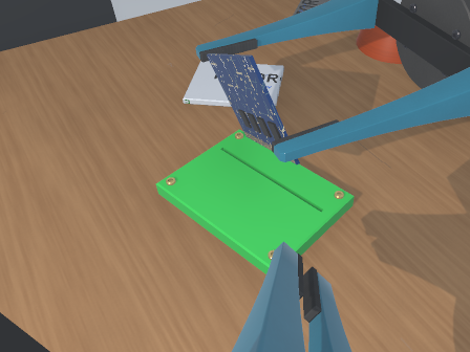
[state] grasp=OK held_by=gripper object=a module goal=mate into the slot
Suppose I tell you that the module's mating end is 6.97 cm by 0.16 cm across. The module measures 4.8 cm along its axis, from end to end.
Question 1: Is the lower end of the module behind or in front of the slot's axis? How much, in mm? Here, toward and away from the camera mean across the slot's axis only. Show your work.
Lower end at (269, 148), slot at (268, 177)
Gap along the axis ≈ 18.6 mm
Pushed straight in, it lands at (270, 175)
Its miss has a component of 1.5 px away from the viewer
Scale that way ≈ 1.35 px/mm
Offset = 1.5 / 1.35 = 1.1 mm
Final answer: 1.1 mm behind

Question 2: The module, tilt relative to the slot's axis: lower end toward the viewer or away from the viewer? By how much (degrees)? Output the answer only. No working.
20° toward

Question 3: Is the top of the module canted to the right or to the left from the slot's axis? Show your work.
Lower end at (269, 148)
30 mm back along its center line: (243, 91)
If it were straight, that would be at (267, 96)
The difference has a component of 24.5 px to the left
At about 2.25 px/mm, that's 24.5 / 2.25 = 10.9 mm
Its top leans asin(10.9 / 30) = 21° that way, so its lower end points to the right
Final answer: left

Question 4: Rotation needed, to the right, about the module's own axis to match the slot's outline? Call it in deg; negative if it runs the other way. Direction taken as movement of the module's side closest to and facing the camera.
20
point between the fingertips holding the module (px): (232, 97)
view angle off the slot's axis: 46°
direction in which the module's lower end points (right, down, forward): [0.37, 0.82, 0.44]
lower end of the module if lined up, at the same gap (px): (267, 149)
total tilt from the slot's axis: 29°
